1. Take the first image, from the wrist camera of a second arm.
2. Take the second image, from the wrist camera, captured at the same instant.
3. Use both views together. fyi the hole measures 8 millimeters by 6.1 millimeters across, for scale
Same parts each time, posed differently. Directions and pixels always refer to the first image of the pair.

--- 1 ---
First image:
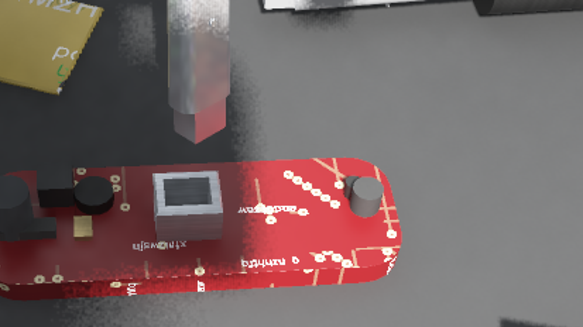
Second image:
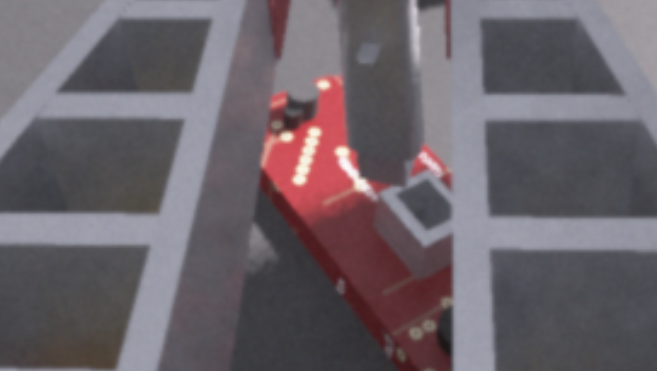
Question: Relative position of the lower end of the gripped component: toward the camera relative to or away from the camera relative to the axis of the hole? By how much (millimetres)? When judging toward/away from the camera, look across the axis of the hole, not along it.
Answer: Away, 6.6 mm
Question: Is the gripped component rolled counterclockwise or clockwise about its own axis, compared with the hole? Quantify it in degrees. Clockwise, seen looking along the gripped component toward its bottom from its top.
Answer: Counterclockwise, 39°
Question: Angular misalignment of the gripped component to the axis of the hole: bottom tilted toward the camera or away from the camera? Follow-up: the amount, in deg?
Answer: Toward, 10°
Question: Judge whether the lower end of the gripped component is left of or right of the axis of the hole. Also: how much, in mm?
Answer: Right, 1.9 mm
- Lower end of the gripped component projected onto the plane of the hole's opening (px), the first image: [198, 162]

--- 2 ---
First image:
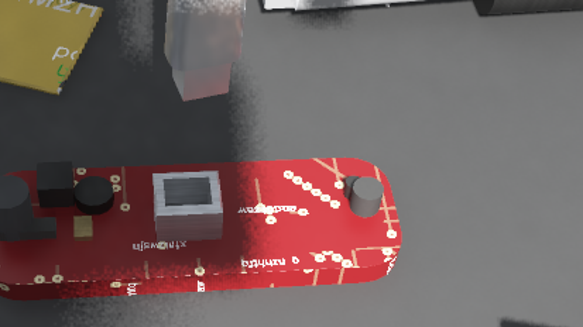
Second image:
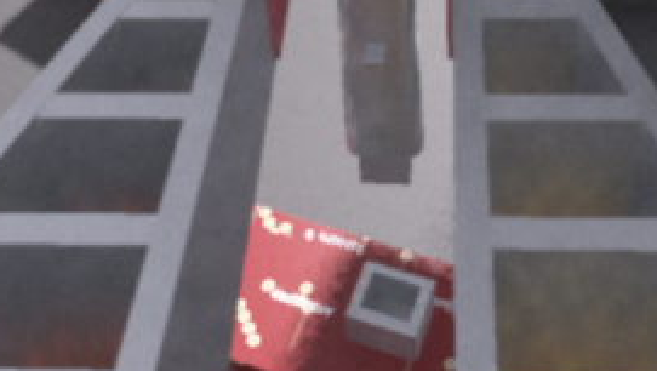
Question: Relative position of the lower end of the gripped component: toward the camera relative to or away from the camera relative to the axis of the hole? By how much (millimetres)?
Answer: Toward, 3.1 mm
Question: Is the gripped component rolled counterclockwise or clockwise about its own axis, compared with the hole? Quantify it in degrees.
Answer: Counterclockwise, 14°
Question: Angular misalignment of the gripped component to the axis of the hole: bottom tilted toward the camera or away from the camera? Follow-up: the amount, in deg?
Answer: Away, 1°
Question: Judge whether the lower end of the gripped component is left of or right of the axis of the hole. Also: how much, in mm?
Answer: Right, 1.6 mm
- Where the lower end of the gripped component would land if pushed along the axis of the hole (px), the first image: [196, 205]

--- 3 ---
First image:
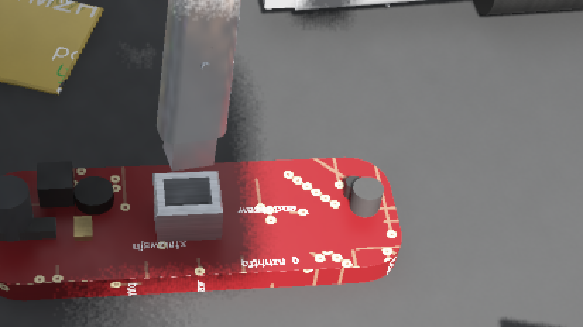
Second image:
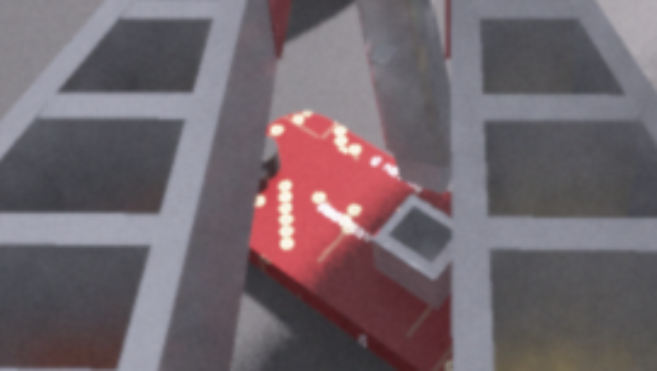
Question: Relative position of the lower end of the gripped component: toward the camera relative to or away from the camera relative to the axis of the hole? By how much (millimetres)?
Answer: Toward, 2.5 mm
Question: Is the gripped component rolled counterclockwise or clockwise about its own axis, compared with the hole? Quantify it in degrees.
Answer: Counterclockwise, 11°
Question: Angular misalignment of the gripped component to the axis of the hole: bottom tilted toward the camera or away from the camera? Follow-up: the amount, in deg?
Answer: Toward, 2°
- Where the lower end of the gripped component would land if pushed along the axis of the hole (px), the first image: [187, 202]

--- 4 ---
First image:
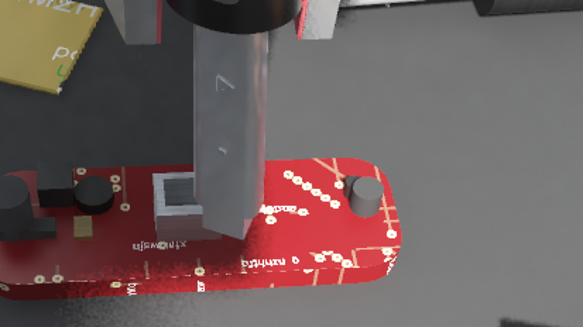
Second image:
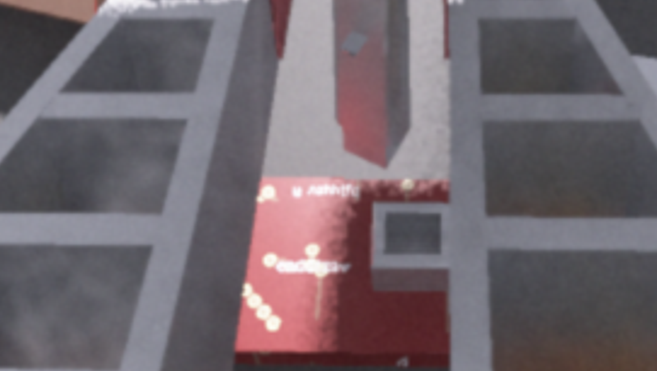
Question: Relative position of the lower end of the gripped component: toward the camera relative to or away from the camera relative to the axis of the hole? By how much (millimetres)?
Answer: Toward, 10.1 mm
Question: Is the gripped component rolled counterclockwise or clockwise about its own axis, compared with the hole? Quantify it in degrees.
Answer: Clockwise, 26°
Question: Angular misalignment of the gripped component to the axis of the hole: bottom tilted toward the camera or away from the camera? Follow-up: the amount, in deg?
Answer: Away, 4°
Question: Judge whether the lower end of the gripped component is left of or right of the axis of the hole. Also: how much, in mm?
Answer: Right, 7.0 mm
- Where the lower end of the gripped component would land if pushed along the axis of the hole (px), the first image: [227, 239]

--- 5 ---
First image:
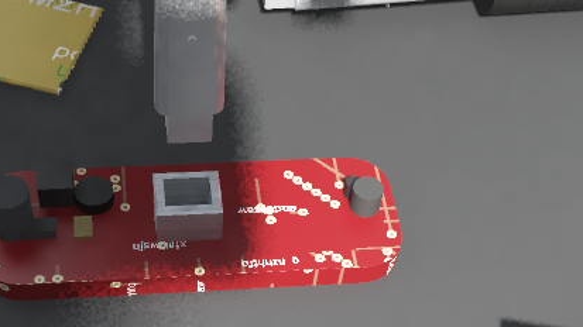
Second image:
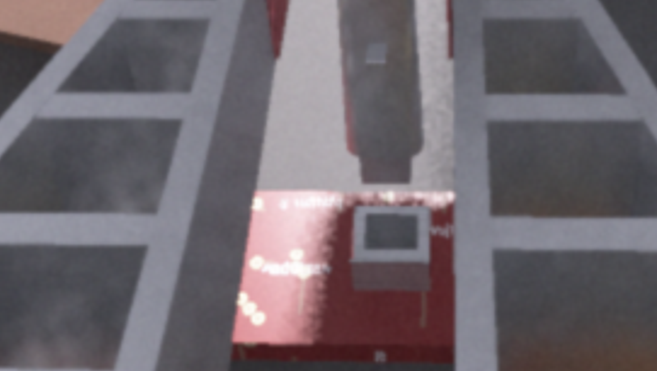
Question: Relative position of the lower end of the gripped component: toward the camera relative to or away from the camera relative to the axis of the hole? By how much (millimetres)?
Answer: 0.0 mm
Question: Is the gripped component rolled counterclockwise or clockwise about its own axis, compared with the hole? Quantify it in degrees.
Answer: 0°
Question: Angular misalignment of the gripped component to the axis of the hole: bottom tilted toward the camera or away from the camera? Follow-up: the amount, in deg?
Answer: 0°
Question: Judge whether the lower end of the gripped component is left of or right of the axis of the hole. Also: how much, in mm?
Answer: 0.0 mm
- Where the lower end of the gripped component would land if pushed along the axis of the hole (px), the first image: [187, 191]
